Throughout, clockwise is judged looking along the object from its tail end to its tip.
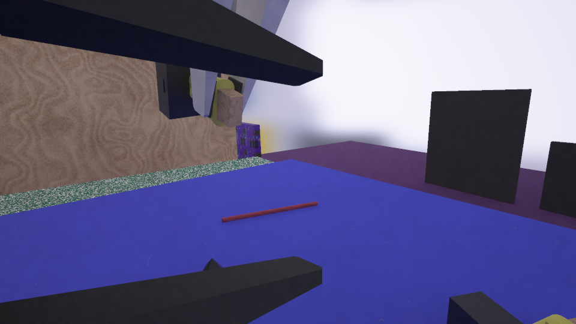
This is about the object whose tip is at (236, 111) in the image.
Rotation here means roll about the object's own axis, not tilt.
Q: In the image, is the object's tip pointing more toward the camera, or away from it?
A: Toward
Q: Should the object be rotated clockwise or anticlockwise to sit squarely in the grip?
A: Anticlockwise
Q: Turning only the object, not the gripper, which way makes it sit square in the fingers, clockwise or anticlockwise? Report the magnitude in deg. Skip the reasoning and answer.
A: 8 deg anticlockwise
